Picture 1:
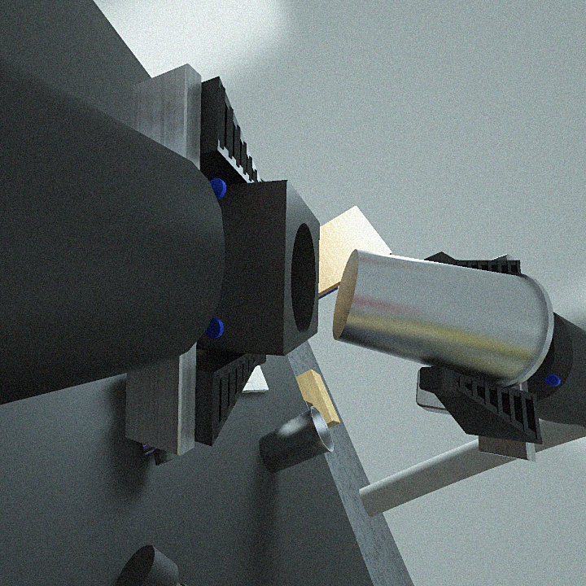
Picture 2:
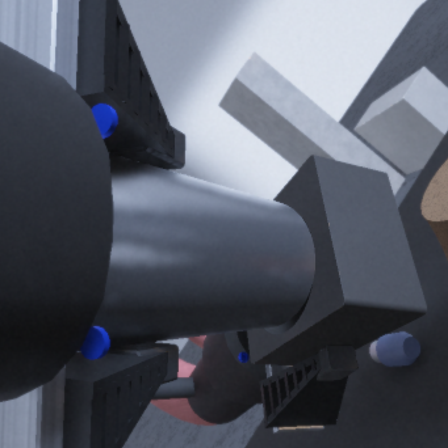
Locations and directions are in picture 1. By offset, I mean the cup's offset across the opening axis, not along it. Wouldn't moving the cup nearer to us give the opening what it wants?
Yes
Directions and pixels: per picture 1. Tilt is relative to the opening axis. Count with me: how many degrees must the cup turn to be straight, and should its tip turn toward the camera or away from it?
15 degrees, away from the camera.
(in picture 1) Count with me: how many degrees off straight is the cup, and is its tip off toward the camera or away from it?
15 degrees, toward the camera.
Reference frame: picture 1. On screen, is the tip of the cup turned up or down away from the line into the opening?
up
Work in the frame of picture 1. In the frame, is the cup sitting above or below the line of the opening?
Below
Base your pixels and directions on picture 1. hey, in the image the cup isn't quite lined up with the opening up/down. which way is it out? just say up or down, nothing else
down
